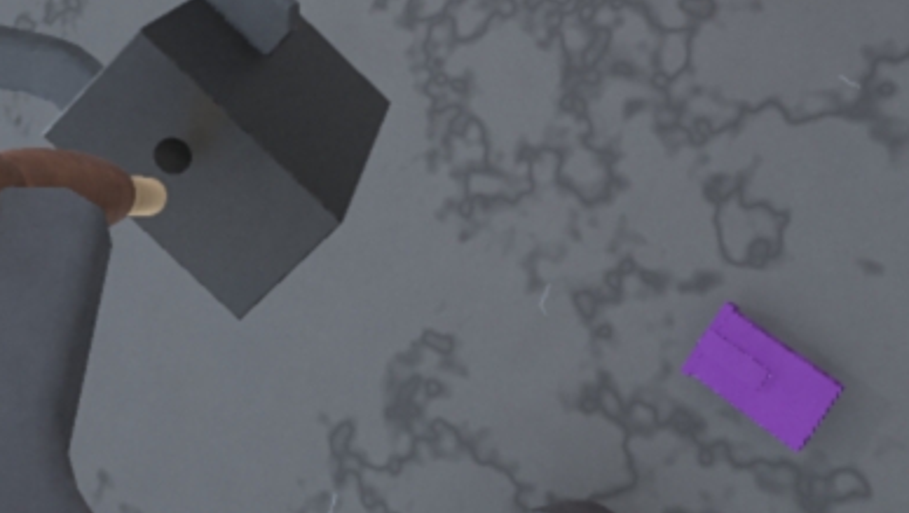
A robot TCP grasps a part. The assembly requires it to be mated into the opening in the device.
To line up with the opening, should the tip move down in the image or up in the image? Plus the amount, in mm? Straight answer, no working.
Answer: 1.9 mm up
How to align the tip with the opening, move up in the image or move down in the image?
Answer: Up
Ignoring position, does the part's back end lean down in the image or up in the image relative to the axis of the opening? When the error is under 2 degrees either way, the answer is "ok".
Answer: Up
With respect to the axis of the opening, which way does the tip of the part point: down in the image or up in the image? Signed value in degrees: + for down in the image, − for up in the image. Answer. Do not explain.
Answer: 20
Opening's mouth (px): (172, 156)
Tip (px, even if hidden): (150, 196)
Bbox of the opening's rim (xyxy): [153, 137, 192, 174]
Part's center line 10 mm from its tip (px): (118, 195)
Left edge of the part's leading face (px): (136, 196)
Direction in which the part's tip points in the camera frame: [0.12, 0.11, 0.99]
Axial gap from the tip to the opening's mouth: 8.6 mm
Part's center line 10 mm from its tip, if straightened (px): (120, 229)
